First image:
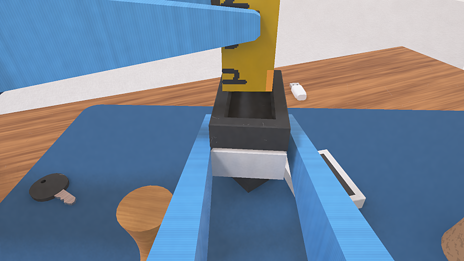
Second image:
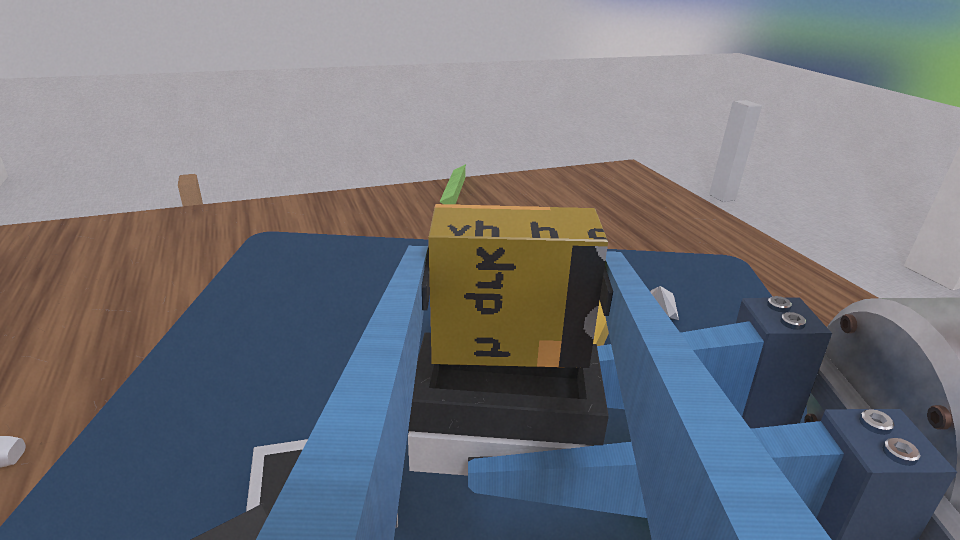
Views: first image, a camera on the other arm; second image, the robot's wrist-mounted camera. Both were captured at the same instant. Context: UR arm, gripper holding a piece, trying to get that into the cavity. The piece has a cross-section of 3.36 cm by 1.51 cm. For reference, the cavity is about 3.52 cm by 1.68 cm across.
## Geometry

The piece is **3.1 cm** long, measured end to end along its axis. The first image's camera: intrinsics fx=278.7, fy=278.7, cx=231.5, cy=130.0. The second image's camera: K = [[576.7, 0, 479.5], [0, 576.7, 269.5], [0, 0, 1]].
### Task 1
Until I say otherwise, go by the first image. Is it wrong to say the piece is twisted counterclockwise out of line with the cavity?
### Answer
No
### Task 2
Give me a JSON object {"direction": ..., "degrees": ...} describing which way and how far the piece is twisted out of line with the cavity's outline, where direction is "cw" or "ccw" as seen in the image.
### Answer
{"direction": "ccw", "degrees": 3}
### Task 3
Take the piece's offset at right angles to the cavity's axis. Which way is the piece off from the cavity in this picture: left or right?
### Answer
left
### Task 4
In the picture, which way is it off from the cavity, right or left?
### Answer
left
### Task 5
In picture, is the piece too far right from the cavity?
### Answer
No
